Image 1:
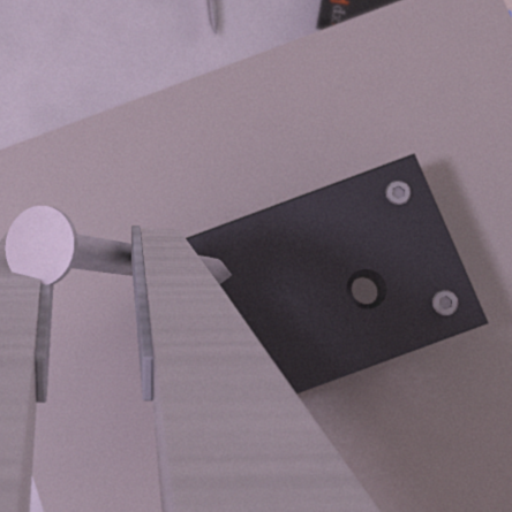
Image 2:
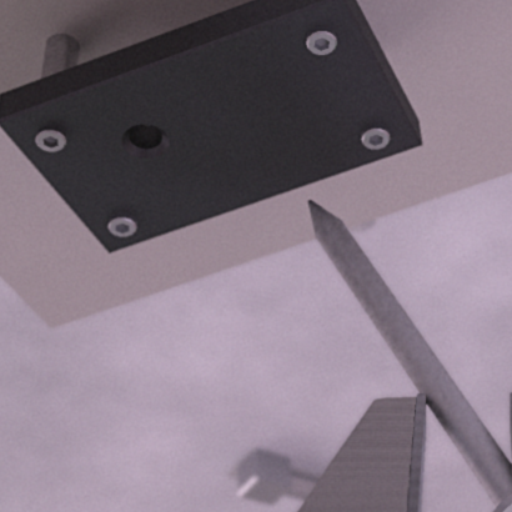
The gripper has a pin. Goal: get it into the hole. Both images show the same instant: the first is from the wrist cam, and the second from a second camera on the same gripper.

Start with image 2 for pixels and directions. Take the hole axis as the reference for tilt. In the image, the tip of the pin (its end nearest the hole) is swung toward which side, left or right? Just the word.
left
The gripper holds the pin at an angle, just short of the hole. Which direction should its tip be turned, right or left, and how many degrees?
Right, 22 degrees
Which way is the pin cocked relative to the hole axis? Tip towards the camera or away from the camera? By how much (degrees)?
Away, 4°
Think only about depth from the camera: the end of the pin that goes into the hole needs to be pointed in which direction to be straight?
Toward the camera
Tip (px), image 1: [229, 274]
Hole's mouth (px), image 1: [366, 289]
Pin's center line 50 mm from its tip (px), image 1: [73, 250]
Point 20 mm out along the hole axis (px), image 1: [378, 278]
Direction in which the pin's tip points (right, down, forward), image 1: [0.47, 0.20, 0.86]
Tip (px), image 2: [309, 201]
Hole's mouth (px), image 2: [145, 141]
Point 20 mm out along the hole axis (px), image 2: [140, 243]
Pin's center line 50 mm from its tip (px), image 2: [489, 464]
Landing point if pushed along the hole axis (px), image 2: [305, 135]
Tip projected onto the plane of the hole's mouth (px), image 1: [230, 281]
